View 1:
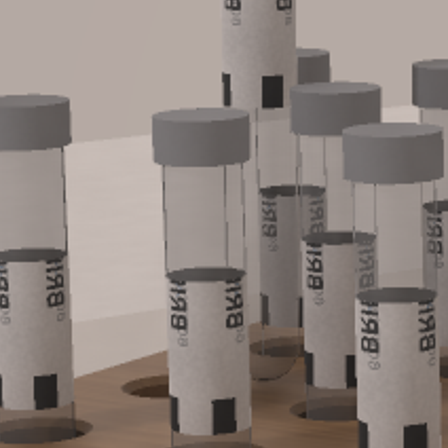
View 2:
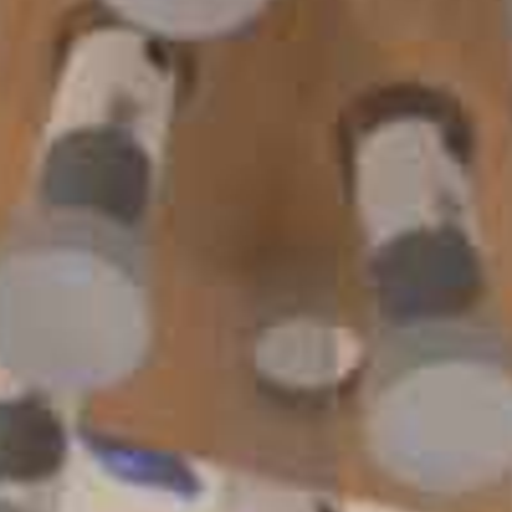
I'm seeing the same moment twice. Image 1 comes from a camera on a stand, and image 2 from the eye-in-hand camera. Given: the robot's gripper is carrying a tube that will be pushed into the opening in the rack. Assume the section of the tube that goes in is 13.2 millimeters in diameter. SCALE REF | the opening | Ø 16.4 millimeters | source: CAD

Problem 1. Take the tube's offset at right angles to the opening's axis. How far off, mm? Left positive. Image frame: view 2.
3.5 mm

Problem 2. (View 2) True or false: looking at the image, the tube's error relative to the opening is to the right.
False

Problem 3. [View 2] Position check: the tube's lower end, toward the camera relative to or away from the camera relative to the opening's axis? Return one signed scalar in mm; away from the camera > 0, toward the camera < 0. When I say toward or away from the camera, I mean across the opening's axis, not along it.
-16.0

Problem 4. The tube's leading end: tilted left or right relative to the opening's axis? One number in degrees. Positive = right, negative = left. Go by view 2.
0

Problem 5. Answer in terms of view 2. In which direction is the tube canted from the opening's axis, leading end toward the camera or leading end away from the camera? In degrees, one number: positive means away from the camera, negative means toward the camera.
1
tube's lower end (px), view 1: [263, 380]
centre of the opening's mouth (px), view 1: [174, 386]
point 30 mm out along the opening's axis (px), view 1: [168, 224]
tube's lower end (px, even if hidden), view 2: [281, 281]
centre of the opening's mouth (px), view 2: [308, 372]
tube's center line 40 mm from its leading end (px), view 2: [281, 471]
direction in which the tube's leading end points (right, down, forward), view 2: [0.00, -0.49, 0.87]
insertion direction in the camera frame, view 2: [0.00, -0.50, 0.87]
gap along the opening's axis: 0.8 mm
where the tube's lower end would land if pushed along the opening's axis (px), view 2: [281, 278]
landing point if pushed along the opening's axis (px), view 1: [264, 384]
